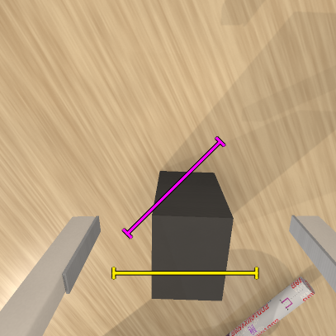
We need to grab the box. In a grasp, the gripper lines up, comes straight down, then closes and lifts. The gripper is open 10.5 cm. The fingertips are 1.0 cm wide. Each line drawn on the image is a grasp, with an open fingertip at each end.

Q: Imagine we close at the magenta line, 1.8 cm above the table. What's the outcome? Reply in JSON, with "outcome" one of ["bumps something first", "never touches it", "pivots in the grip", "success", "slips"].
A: {"outcome": "slips"}
